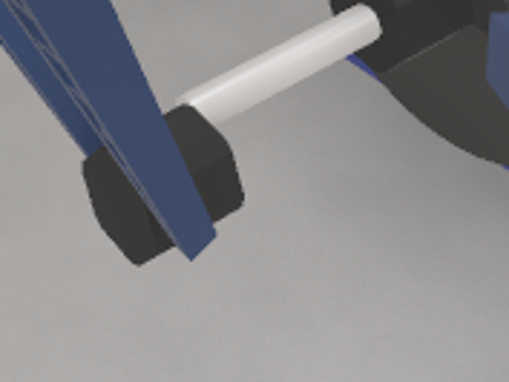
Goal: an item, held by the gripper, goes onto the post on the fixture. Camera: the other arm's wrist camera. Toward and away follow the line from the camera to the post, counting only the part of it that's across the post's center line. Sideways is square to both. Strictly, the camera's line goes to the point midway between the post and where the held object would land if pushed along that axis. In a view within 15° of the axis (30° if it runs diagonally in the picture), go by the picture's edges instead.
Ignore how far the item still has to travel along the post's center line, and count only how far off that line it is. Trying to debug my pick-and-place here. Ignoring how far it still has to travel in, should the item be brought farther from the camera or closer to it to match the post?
Farther

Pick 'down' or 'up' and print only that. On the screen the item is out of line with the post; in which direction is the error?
down

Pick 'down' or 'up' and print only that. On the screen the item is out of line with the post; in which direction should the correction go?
up

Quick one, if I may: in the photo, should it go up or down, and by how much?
Up, 8.3 mm
